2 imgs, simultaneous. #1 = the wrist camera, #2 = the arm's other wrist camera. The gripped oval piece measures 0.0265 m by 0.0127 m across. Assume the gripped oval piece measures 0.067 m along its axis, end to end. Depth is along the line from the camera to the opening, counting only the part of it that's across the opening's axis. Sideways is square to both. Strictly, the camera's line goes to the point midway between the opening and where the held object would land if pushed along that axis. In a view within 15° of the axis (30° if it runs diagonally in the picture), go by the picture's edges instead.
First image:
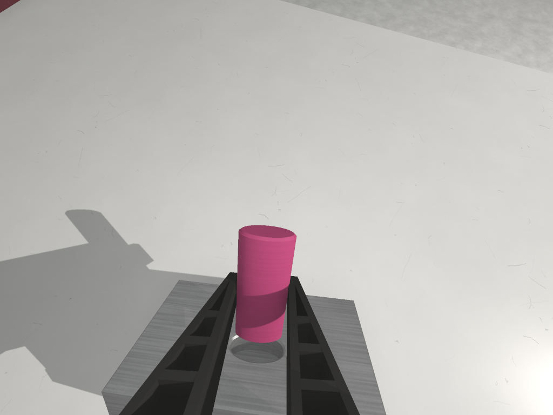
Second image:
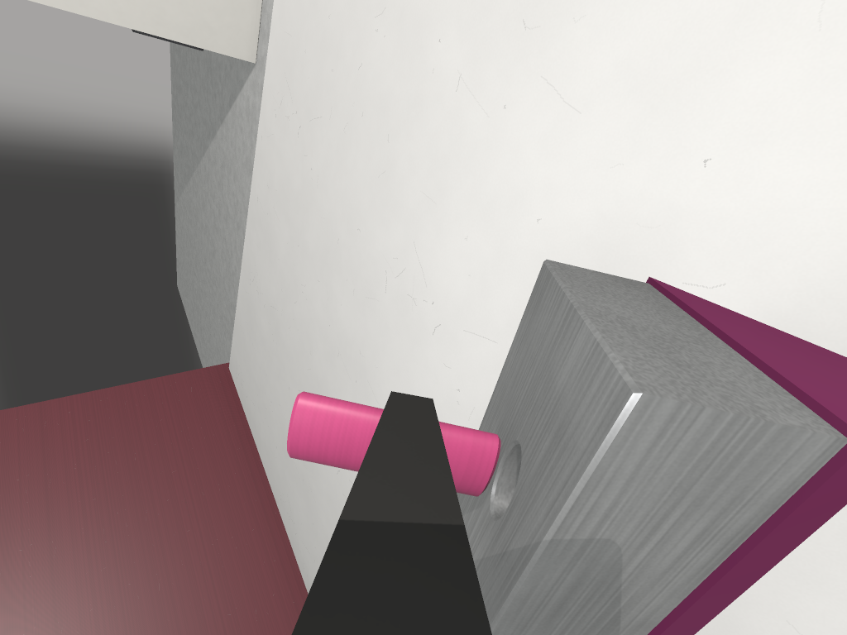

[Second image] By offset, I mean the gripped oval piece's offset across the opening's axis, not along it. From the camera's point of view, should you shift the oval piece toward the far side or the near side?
The near side
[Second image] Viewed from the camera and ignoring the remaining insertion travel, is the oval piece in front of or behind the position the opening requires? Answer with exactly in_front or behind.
behind
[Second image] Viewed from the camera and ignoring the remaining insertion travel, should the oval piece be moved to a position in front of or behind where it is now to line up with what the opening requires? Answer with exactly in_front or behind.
in_front
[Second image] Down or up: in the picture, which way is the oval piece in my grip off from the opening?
up
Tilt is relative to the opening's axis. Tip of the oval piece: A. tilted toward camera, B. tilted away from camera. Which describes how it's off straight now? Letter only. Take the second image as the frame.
B
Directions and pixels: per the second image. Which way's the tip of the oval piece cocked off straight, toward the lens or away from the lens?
Away
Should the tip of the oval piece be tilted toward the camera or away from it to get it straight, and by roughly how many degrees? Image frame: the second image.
Toward the camera, 2°
